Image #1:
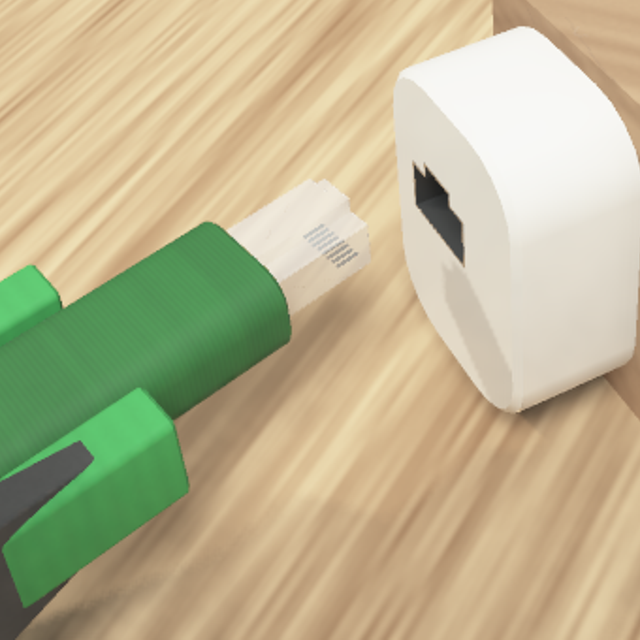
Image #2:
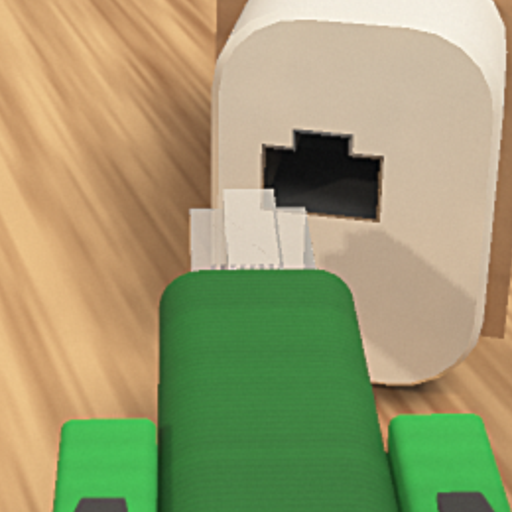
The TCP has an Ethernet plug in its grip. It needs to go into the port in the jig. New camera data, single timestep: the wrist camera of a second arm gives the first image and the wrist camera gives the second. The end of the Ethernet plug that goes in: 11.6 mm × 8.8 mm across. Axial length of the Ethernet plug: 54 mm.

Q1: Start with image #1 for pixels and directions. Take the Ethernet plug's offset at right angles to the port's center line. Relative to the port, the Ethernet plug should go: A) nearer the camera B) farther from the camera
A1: A
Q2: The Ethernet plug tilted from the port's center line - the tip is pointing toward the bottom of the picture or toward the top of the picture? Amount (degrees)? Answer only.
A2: up, 10°
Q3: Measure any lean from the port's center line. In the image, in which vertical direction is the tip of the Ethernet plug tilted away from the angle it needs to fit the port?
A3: Up
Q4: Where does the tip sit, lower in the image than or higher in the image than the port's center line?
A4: higher
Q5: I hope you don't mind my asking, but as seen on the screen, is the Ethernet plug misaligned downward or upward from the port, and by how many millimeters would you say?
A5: Upward, 3.9 mm
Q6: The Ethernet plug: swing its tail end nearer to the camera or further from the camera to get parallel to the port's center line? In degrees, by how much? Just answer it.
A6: further, 9°
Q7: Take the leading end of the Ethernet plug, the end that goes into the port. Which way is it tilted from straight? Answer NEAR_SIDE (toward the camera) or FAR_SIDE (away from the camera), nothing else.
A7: FAR_SIDE
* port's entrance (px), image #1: [438, 213]
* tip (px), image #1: [341, 218]
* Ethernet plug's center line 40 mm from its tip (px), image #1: [79, 388]
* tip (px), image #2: [247, 234]
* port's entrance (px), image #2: [320, 183]
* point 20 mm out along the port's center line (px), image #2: [291, 282]
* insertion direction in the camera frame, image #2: [0.22, -0.39, 0.89]
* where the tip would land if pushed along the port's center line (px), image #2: [265, 183]
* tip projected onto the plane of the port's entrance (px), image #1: [416, 189]
